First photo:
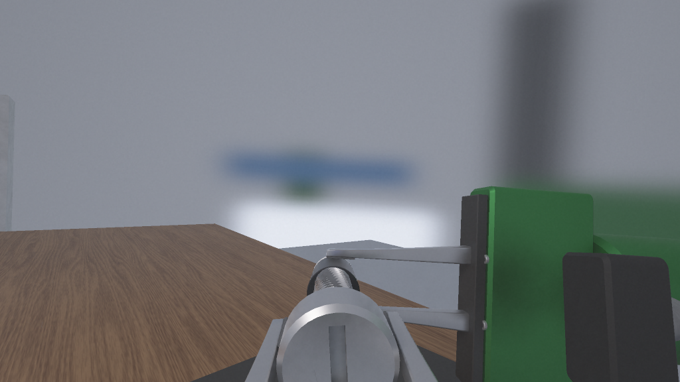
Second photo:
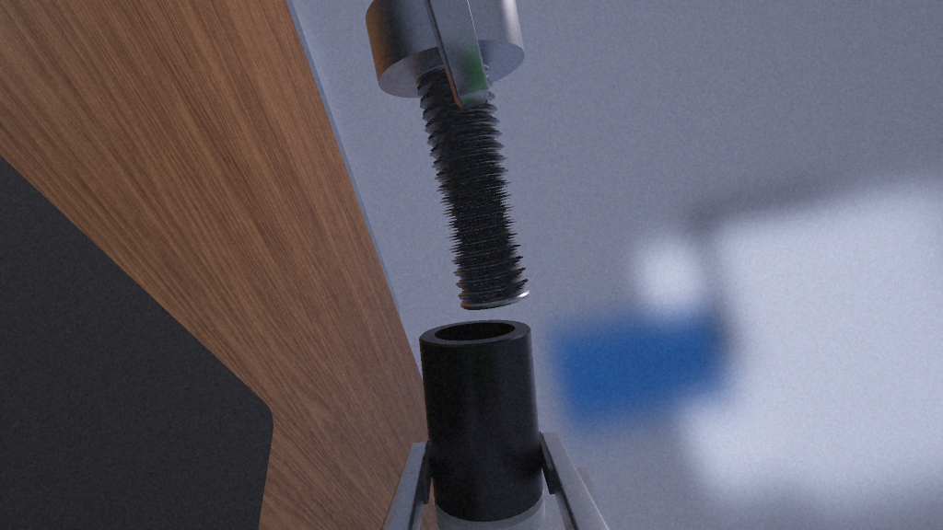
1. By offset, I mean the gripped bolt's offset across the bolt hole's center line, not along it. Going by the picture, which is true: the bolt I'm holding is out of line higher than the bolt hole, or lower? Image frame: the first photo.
higher

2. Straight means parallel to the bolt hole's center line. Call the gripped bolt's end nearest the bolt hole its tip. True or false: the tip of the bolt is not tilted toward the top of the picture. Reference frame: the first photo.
False

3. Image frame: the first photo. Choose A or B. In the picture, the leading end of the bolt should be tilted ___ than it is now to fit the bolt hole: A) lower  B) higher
A
